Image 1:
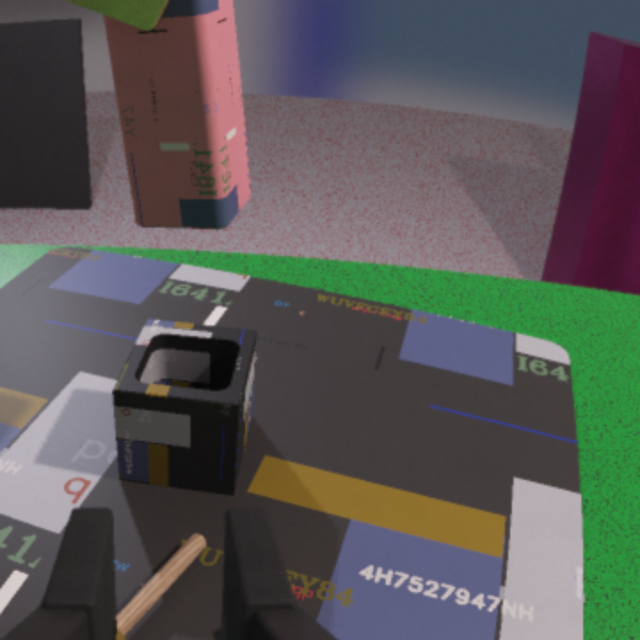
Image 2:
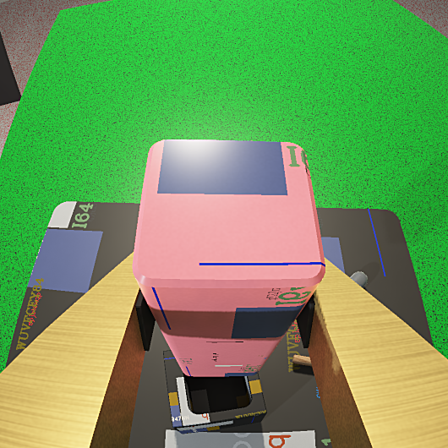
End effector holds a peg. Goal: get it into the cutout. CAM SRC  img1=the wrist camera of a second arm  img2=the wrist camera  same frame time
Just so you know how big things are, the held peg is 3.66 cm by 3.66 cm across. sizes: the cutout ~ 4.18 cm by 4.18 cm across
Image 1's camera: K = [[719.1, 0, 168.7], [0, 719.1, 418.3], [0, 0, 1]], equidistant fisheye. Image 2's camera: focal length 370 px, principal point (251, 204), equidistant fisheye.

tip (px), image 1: (194, 211)
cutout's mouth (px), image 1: (188, 360)
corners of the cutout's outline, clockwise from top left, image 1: (153, 331), (242, 341), (228, 392), (130, 381)
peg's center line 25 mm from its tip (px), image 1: (187, 149)
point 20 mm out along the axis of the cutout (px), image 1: (189, 321)
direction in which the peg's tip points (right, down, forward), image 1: [0.12, 0.79, 0.60]
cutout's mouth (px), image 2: (216, 381)
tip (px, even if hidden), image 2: (220, 339)
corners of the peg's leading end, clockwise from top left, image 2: (185, 306), (253, 306), (257, 373), (184, 374)
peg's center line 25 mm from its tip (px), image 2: (220, 326)
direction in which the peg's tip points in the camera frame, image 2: [-0.09, 0.57, 0.82]
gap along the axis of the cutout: 7.21 cm
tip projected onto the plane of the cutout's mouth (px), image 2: (222, 375)
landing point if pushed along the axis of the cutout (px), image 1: (194, 367)
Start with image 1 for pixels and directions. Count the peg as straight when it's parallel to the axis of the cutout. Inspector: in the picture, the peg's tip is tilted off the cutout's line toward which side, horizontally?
Right
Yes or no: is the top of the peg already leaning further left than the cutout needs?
yes
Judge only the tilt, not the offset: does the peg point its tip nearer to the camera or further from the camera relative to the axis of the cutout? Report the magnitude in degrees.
0 deg
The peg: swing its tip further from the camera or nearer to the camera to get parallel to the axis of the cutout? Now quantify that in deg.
0 deg
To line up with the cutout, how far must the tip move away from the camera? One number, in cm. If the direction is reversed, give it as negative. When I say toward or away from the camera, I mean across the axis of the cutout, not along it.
0.53
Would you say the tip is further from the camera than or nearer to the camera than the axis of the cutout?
nearer
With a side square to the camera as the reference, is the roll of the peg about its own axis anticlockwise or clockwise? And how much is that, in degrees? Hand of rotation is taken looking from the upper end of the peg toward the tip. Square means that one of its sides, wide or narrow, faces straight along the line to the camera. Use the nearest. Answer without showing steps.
clockwise, 21 deg
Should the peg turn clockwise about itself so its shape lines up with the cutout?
no
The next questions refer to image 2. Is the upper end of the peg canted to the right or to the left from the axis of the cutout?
right
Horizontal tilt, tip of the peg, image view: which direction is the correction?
Right
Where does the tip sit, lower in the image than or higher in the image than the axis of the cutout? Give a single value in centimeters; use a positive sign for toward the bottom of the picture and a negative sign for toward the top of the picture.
-0.42
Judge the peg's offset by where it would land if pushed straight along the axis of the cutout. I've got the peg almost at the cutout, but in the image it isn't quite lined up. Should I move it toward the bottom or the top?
bottom
